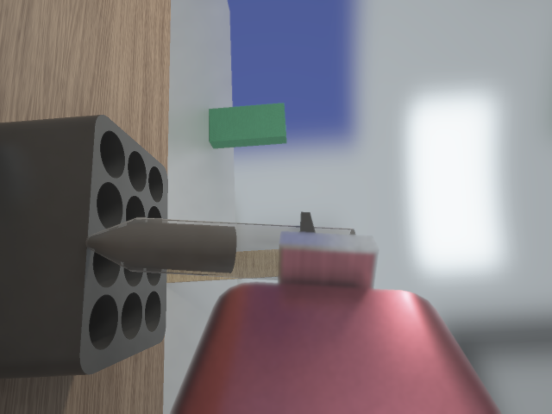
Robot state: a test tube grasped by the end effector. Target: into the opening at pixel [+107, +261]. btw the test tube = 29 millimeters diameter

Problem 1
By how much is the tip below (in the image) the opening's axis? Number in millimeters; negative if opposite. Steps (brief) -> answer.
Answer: Tip at [89, 241], opening at [107, 261]
Gap along the axis ≈ 0.6 mm
Pushed straight in, it lands at [88, 241]
Its miss has a component of 21.1 px toward the top of the picture
Scale that way ≈ 1.77 px/mm
Offset = 21.1 / 1.77 = 11.9 mm
Final answer: -11.9

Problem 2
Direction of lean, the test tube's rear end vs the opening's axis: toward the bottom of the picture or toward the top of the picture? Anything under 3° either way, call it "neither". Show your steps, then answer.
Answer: Tip at [89, 241]
50 mm back along its center line: [180, 246]
If it were straight, that would be at [180, 236]
The difference has a component of 10.7 px toward the bottom of the picture
At about 1.87 px/mm, that's 10.7 / 1.87 = 5.7 mm
Its rear end leans asin(5.7 / 50) = 7° that way, so its tip points toward the top of the picture
Final answer: Down

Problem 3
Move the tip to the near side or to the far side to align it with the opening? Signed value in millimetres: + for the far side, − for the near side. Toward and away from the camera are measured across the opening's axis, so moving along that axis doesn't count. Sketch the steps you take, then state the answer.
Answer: Tip at [89, 241], opening at [107, 261]
Gap along the axis ≈ 0.6 mm
Pushed straight in, it lands at [88, 241]
Its miss has a component of 18.7 px to the near side
Scale that way ≈ 1.01 px/mm
Offset = 18.7 / 1.01 = 18.5 mm
Final answer: 18.5
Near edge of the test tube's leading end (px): [85, 241]
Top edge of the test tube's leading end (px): [90, 235]
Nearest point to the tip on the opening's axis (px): [108, 261]
